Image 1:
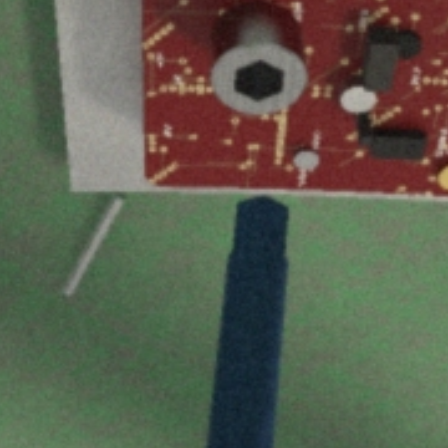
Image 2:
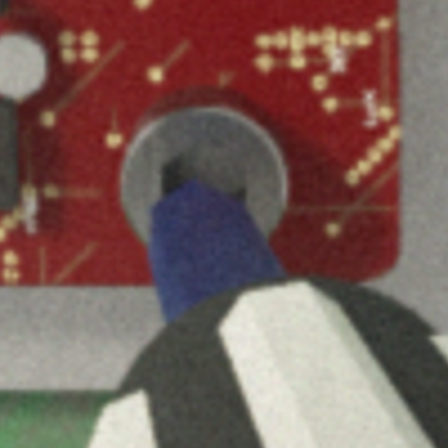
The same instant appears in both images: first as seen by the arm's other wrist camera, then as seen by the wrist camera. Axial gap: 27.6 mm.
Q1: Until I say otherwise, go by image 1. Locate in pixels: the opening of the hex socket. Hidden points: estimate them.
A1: [259, 81]
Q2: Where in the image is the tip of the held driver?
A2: [262, 210]
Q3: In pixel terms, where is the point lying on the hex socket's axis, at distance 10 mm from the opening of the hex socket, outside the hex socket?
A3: [261, 120]
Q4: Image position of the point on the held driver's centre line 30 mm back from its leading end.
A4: [246, 375]
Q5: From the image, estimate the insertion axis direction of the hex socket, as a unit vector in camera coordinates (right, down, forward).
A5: [0.01, -0.88, 0.48]
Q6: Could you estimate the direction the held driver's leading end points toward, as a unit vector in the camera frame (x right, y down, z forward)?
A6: [0.11, -0.90, 0.41]
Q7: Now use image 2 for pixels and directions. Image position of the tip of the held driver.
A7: [196, 230]
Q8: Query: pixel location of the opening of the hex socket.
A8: [203, 188]
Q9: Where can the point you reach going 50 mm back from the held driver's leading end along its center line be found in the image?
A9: [258, 376]
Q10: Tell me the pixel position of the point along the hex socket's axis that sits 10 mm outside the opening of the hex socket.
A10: [200, 213]
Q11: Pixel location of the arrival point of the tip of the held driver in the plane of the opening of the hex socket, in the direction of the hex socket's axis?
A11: [204, 158]
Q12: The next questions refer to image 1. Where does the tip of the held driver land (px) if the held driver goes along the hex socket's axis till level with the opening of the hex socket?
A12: [257, 94]
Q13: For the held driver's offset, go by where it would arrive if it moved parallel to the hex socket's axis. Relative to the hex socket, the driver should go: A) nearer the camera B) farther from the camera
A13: A
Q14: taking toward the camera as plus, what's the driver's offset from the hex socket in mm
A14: -2.9 mm
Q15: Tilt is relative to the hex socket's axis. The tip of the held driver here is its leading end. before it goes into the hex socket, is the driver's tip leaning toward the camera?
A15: yes
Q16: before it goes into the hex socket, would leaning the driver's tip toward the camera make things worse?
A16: yes
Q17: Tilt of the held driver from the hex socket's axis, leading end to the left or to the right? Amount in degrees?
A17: right, 6.2°
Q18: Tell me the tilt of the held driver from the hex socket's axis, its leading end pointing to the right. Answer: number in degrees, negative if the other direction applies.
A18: 6.2
